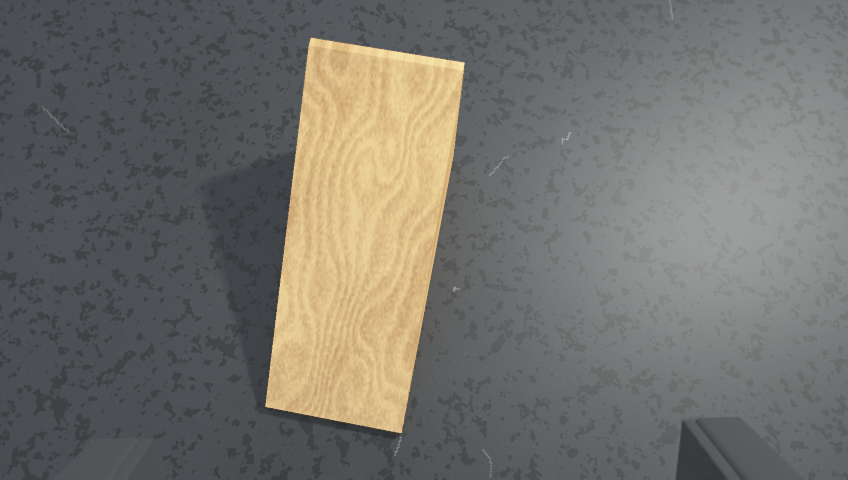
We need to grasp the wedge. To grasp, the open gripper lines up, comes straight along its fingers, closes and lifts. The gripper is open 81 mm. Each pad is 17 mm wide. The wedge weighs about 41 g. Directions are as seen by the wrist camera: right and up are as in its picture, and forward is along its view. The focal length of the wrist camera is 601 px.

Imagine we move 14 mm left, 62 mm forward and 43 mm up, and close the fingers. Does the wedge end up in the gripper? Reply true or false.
true

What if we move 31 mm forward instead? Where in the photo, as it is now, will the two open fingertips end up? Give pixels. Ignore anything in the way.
(227, 423) and (614, 410)

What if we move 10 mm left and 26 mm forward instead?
(166, 431) and (570, 417)

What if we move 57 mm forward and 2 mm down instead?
(261, 400) and (581, 389)
